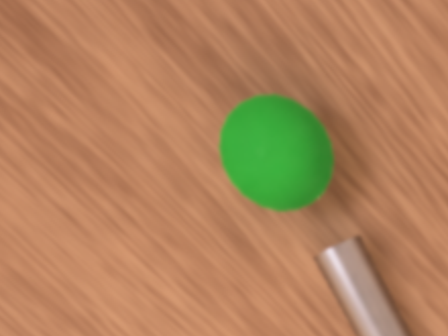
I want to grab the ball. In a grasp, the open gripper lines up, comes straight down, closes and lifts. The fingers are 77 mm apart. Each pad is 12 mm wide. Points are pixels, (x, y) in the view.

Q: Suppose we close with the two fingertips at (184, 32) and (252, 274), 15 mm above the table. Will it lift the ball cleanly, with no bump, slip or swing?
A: No.
